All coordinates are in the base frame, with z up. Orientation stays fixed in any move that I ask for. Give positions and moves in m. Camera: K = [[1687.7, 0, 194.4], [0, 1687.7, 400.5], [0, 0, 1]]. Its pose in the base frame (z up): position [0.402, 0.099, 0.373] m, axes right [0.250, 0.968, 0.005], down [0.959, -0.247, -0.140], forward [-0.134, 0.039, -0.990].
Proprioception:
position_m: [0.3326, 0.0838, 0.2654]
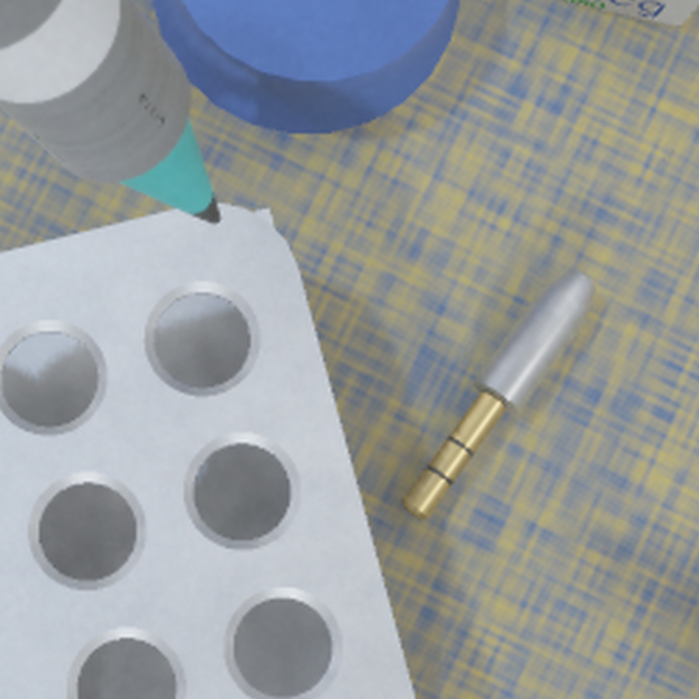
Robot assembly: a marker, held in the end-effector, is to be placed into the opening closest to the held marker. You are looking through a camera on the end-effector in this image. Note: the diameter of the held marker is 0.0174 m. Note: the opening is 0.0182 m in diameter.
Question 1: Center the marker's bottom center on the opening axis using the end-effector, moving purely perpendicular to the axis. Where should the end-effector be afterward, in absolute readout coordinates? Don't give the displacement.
[0.3327, 0.0829, 0.2654]
